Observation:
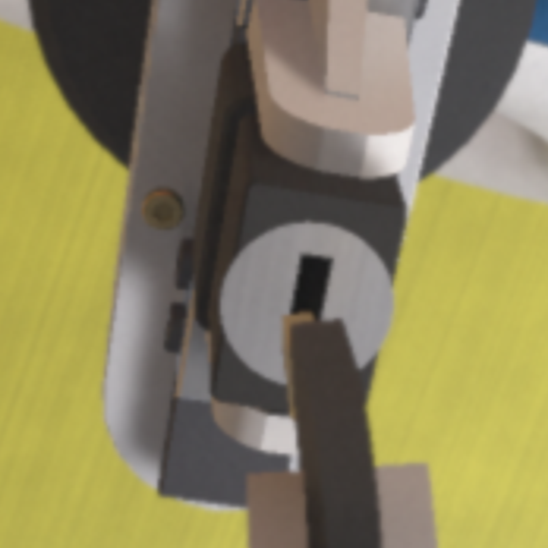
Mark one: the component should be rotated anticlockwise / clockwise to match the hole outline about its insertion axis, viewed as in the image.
clockwise

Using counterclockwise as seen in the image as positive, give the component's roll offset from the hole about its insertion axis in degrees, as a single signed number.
14

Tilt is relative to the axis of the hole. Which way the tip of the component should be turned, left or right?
It should be turned to the right.

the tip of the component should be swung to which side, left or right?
right

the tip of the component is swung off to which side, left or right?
left

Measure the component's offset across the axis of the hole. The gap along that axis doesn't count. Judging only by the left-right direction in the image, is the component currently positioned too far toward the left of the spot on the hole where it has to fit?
Yes

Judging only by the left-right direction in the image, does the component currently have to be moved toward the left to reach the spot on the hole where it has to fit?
No

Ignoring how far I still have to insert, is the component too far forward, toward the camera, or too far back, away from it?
It's too far back.

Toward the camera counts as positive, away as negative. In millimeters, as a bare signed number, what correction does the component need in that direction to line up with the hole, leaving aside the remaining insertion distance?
1

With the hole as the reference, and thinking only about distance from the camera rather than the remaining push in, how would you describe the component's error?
Further from the camera than the target
